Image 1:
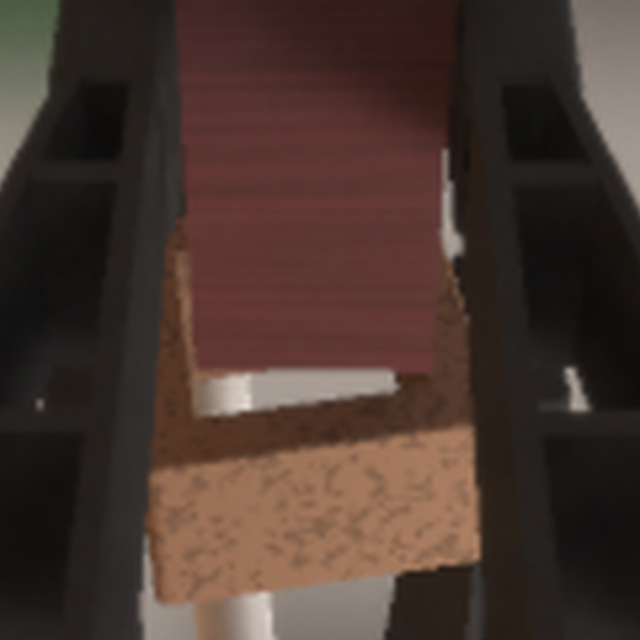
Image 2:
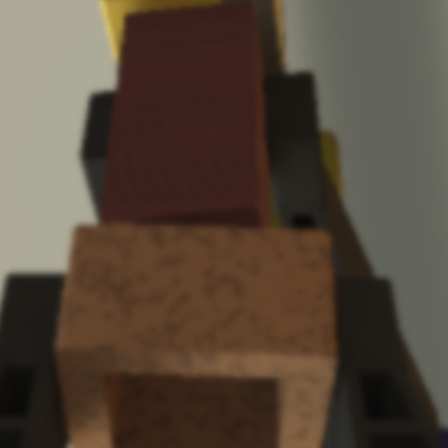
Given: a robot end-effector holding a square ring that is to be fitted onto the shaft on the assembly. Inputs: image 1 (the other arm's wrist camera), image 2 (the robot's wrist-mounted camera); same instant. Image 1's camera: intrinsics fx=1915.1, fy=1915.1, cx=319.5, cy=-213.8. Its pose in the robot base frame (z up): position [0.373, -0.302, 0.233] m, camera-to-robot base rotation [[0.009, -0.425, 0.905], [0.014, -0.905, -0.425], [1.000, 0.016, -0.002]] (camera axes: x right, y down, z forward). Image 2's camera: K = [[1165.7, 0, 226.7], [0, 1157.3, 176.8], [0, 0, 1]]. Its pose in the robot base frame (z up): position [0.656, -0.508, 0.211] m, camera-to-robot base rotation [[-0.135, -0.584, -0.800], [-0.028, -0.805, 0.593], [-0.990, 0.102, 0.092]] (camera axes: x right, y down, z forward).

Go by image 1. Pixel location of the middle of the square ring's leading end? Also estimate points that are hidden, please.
[296, 316]
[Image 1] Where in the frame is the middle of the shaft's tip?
[314, 277]
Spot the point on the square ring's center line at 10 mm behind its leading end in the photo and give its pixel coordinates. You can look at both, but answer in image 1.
[299, 389]
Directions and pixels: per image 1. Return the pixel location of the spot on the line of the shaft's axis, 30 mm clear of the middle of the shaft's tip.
[313, 466]
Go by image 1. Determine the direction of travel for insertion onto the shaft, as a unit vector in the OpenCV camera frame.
[0.01, -0.81, -0.59]
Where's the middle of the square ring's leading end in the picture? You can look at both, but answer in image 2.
[200, 298]
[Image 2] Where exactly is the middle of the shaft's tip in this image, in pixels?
[190, 267]
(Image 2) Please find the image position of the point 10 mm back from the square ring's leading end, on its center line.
[198, 361]
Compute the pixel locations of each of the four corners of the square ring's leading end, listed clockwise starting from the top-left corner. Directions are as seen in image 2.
[71, 221], [331, 229], [311, 364], [88, 357]
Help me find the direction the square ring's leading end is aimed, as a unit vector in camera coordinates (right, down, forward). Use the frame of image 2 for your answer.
[0.02, -0.76, 0.65]
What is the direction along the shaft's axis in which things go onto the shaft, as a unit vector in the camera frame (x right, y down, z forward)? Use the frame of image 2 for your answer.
[0.00, -0.68, 0.73]
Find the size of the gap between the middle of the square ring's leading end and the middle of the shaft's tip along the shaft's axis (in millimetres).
6.6
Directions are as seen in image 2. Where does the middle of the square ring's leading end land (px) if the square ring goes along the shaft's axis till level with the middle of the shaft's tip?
[201, 263]
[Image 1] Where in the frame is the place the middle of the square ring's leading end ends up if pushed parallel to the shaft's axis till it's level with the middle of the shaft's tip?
[296, 271]
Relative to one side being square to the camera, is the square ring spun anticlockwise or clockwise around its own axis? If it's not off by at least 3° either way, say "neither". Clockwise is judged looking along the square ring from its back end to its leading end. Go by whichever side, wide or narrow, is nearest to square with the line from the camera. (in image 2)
neither
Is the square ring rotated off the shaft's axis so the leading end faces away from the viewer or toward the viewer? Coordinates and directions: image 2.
Toward
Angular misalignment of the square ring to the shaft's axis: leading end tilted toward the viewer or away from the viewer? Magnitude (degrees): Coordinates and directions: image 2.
6.9° toward
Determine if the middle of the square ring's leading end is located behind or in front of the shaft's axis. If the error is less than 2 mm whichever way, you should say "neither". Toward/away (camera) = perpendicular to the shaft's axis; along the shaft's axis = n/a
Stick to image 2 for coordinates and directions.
neither
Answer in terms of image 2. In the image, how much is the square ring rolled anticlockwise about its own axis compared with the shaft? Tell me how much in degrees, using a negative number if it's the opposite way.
-8.8
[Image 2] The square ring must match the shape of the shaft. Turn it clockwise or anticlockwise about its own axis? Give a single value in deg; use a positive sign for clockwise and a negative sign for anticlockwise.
-8.8
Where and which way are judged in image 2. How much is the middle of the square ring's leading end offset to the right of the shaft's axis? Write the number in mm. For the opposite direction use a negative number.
1.6
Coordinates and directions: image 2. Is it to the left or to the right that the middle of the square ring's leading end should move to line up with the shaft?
Left
